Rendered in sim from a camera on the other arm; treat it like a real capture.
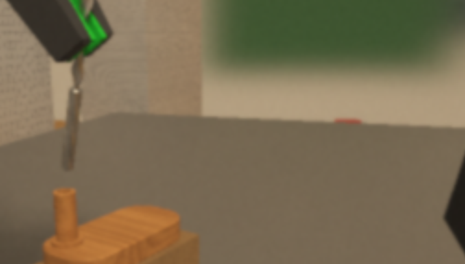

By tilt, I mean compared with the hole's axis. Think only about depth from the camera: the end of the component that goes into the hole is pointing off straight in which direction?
Away from the camera
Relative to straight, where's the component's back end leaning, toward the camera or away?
It's leaning toward the camera.
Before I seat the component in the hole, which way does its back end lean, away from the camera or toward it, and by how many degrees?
Toward the camera, by 14.2 degrees.
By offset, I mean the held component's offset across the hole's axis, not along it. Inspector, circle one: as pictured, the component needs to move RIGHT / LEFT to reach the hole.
Left
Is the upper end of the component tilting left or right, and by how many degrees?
Right, 8.6 degrees
